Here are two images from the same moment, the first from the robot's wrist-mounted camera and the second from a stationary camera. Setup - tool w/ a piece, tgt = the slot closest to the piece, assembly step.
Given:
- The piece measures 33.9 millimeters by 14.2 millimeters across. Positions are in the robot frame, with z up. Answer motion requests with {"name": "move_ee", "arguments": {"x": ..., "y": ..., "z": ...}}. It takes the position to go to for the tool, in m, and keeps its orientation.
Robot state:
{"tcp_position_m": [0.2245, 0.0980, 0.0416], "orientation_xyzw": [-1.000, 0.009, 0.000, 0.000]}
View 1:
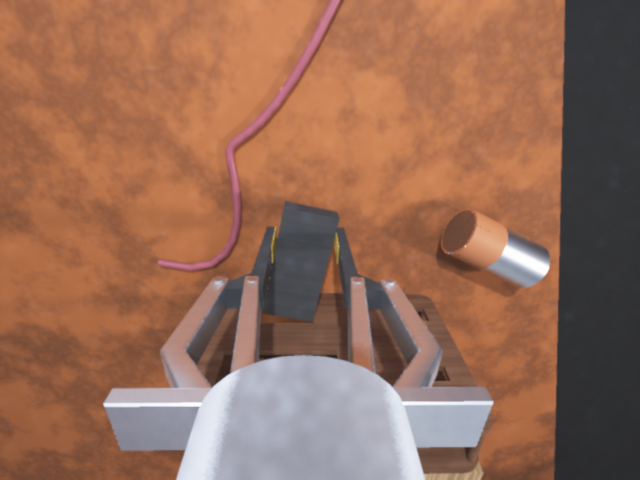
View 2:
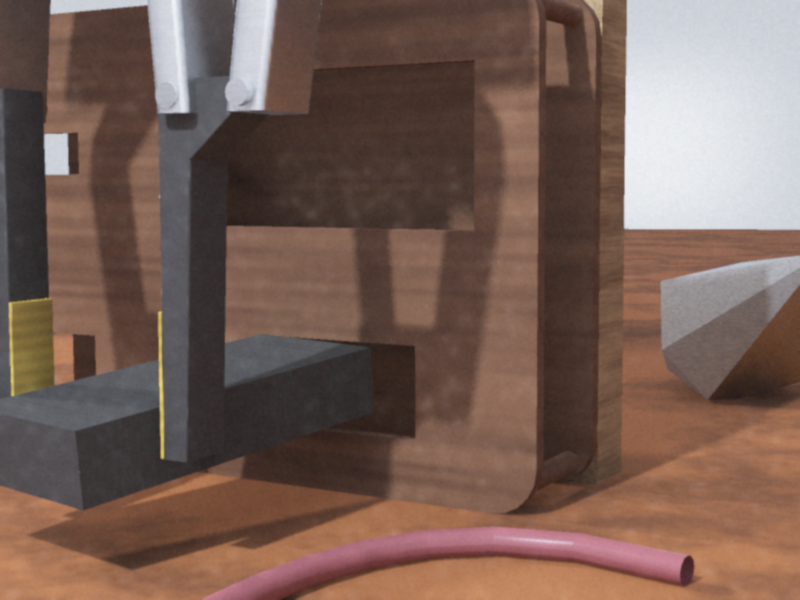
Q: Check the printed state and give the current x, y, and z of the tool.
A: [0.2245, 0.0980, 0.0416]
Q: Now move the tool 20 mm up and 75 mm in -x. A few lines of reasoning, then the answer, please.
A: Now at [0.2245, 0.0980, 0.0416]
Move by [-0.0750, 0.0000, 0.0200]
x: 0.2245 - 0.0750 = 0.1495
y: 0.0980 + 0.0000 = 0.0980
z: 0.0416 + 0.0200 = 0.0616
Answer: {"name": "move_ee", "arguments": {"x": 0.1495, "y": 0.0980, "z": 0.0616}}
